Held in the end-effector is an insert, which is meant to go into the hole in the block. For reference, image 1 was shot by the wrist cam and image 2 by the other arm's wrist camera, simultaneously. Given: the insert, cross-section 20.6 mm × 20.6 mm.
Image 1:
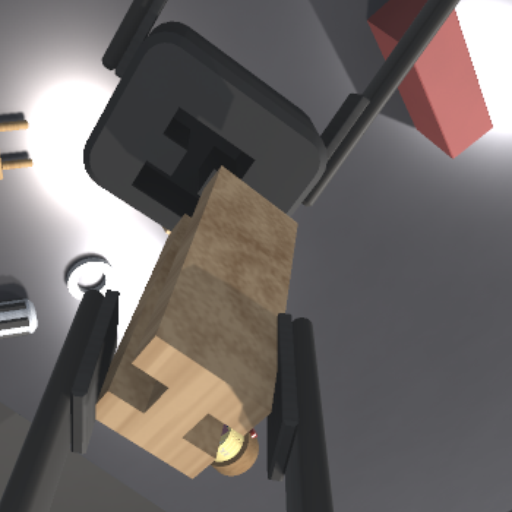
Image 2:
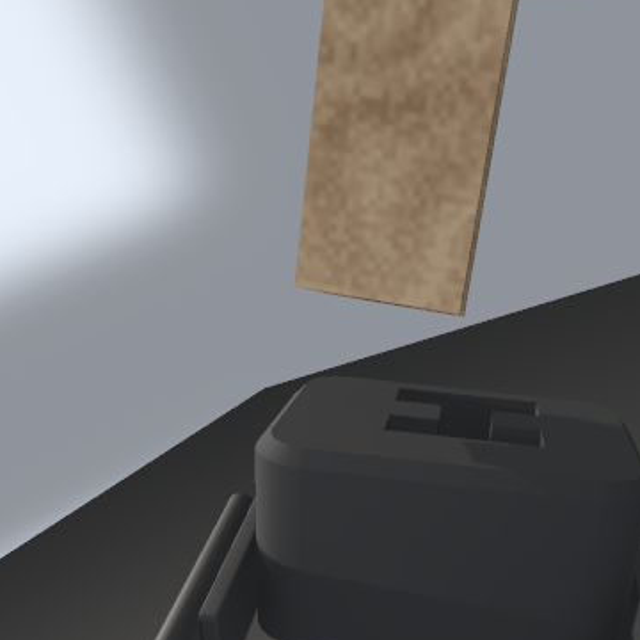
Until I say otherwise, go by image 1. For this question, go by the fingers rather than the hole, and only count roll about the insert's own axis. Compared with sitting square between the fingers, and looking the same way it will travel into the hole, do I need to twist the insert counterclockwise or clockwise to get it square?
counterclockwise
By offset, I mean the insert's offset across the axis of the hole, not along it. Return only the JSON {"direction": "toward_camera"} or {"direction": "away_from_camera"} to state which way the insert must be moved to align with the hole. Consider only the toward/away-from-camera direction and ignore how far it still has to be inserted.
{"direction": "toward_camera"}
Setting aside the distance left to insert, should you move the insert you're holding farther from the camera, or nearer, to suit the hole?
Nearer
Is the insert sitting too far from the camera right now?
Yes
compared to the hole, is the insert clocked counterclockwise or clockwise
clockwise
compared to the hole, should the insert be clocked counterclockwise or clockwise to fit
counterclockwise
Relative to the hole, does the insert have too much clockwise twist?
Yes.
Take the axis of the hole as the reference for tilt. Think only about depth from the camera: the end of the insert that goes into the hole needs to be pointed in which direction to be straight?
Away from the camera
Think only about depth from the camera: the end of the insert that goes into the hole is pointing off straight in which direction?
Toward the camera
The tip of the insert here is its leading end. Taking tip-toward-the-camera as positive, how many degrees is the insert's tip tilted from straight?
7 degrees
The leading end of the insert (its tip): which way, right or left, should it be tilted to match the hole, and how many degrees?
Left, 9°
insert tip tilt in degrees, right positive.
9
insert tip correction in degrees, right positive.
-9
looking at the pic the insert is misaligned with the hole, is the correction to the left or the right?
to the left
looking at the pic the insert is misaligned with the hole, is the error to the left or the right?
to the right
